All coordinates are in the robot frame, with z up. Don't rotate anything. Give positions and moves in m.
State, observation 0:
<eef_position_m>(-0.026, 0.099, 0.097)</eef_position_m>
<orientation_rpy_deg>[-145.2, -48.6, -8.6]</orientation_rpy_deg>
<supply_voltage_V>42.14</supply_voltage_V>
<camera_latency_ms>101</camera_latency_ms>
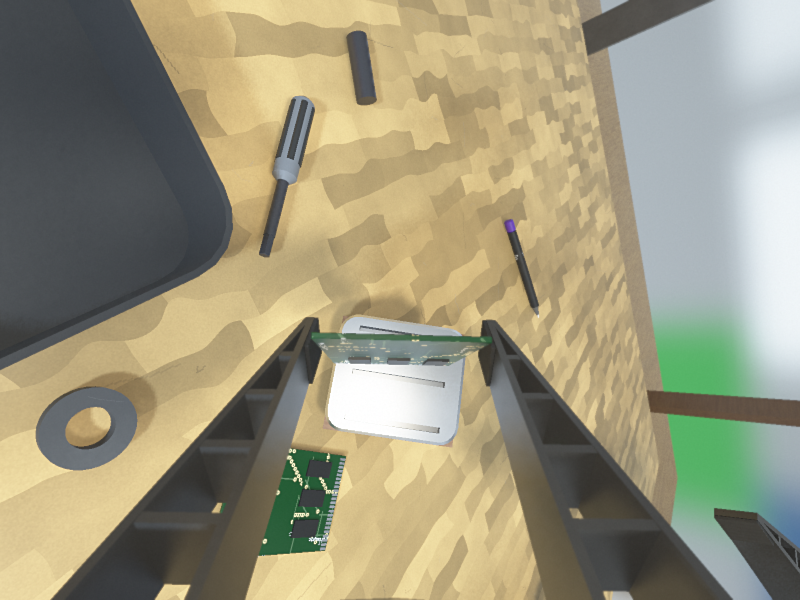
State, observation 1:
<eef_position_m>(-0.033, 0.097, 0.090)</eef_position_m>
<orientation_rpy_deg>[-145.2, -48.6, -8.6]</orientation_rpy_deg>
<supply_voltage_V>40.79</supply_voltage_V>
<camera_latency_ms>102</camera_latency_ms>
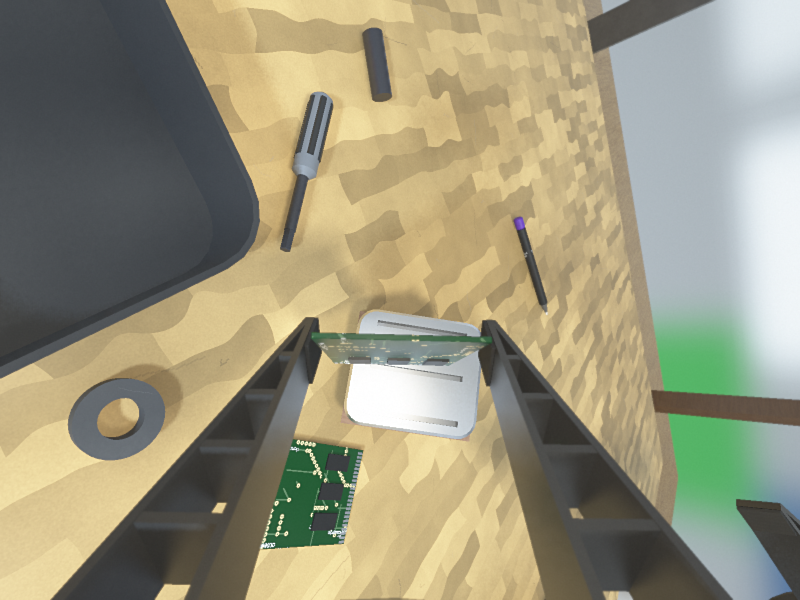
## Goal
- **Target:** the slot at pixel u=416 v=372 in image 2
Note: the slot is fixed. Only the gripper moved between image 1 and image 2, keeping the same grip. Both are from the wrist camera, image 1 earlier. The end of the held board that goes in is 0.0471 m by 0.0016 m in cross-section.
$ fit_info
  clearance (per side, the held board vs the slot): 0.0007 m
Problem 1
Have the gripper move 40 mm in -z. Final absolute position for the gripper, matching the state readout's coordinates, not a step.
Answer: (-0.033, 0.097, 0.050)
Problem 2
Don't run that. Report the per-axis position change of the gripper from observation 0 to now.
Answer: (-0.007, -0.002, -0.007)
